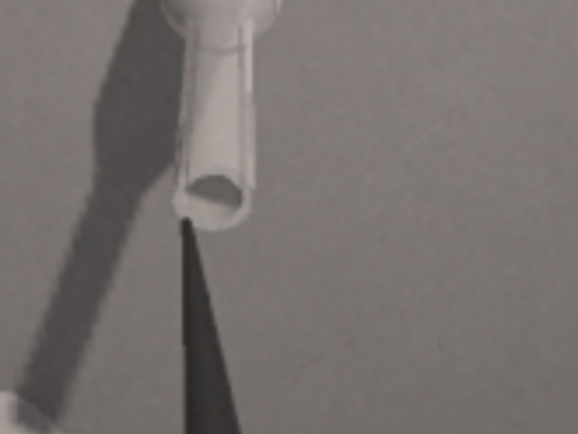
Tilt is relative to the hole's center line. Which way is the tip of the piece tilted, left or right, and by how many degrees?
Left, 7.0 degrees
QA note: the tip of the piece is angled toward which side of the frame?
Left
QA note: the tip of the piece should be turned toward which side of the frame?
Right
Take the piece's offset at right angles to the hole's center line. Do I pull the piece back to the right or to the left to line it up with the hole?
right
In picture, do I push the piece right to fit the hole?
Yes
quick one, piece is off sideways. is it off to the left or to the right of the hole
to the left
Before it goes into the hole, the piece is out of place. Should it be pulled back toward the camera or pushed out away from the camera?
Pushed out
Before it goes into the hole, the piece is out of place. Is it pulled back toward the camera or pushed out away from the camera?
Pulled back
